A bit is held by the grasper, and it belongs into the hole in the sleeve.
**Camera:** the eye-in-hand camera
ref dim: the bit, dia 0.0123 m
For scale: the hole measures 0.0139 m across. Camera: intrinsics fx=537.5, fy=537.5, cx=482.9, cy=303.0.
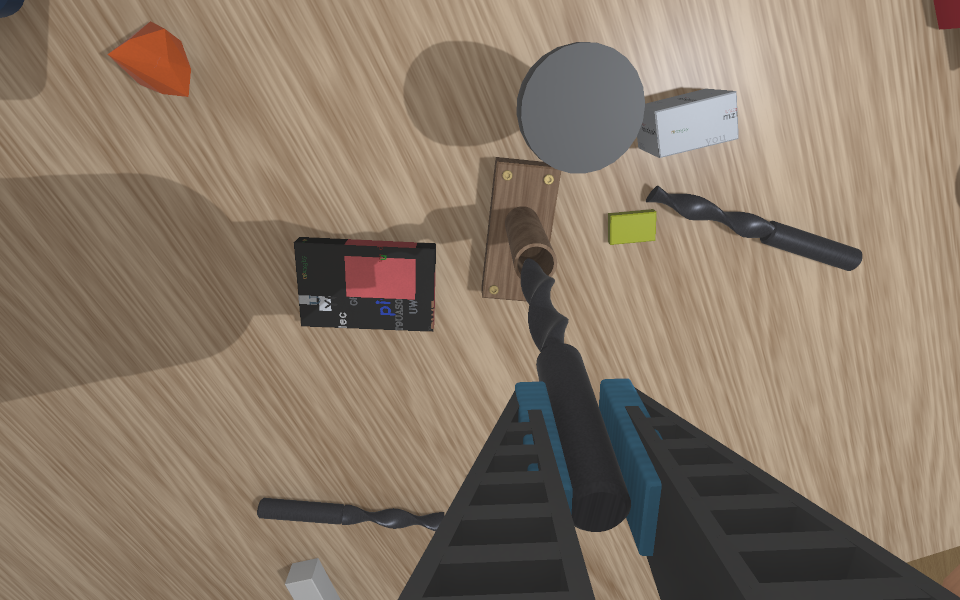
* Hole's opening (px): (535, 264)
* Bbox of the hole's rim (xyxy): [517, 246, 553, 281]
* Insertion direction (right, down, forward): [-0.02, -0.40, 0.92]
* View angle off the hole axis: 20°
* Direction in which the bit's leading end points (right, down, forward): [-0.01, -0.43, 0.90]
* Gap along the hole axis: 3.3 mm
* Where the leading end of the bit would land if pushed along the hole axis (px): (533, 268)
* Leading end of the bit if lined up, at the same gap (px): (536, 267)
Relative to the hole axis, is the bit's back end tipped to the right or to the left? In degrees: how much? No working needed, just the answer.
Left, 1°
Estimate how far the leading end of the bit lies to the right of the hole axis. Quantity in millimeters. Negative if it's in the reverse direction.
-1.2
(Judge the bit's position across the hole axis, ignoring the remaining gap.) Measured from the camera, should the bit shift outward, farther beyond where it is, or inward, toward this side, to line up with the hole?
Inward
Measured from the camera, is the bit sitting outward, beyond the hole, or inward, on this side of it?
Outward
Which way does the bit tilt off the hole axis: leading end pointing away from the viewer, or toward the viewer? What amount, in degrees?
Toward, 2°
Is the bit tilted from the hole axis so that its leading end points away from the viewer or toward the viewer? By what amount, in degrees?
Toward, 2°
